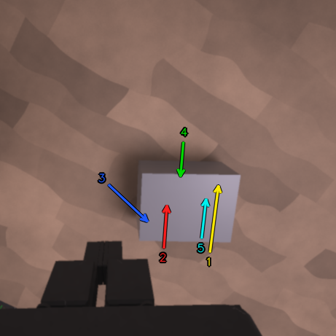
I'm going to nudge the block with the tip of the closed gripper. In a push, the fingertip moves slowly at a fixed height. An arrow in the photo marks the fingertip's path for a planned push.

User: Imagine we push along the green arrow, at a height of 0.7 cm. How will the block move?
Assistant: It slides along with almost no turn.
